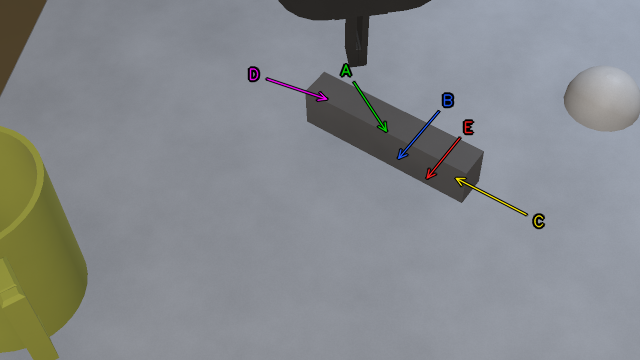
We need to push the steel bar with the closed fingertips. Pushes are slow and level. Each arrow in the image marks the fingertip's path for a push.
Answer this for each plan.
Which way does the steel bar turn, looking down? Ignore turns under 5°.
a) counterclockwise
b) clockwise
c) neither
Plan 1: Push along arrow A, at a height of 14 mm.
a
